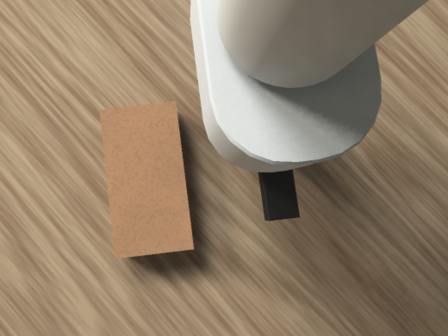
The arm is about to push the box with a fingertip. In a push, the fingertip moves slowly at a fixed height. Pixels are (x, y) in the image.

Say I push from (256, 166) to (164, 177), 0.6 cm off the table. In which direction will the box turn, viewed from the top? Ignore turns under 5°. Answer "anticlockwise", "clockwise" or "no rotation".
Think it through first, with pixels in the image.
In the image, it goes mostly left.
The center of mass is at (147, 179).
The push's line passes through the center of mass.
Pushing left, through the center of mass, slides it with almost no turn.
Answer: no rotation
